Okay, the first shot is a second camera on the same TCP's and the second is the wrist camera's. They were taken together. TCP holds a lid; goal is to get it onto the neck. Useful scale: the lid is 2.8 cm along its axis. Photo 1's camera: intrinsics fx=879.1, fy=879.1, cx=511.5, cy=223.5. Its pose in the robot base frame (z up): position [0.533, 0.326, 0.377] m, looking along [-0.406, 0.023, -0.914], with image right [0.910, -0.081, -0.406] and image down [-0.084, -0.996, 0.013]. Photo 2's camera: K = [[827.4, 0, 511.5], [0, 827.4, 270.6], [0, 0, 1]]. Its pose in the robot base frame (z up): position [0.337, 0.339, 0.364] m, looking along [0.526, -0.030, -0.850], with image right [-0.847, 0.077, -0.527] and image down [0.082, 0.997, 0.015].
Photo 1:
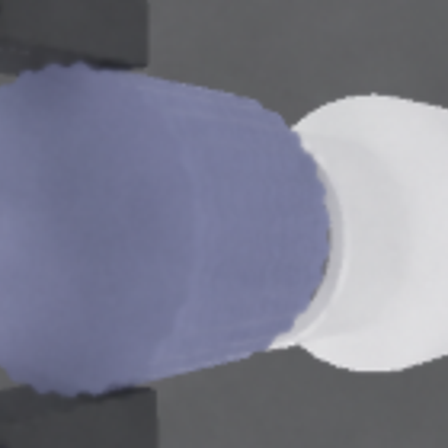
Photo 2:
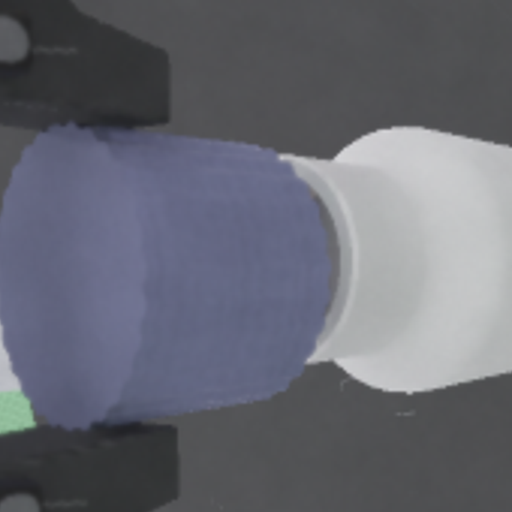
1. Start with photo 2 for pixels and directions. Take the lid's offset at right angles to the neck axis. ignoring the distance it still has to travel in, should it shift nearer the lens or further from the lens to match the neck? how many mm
further from the lens, 1 mm

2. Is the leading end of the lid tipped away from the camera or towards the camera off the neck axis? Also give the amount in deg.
4.3° towards

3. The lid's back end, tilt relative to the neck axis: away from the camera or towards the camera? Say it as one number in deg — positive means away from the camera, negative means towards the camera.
4.3
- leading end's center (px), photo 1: (213,227)
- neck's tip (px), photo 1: (254,238)
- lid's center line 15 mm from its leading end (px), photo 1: (138,228)
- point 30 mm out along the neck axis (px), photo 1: (91,245)
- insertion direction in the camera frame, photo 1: [0.41, -0.01, 0.91]
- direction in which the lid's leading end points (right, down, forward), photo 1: [0.34, -0.01, 0.94]
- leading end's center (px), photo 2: (244,272)
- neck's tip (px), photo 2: (276,260)
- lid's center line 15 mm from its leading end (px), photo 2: (153,275)
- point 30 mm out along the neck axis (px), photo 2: (102,261)
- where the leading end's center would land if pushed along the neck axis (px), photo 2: (281,272)
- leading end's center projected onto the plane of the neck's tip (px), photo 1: (248,226)
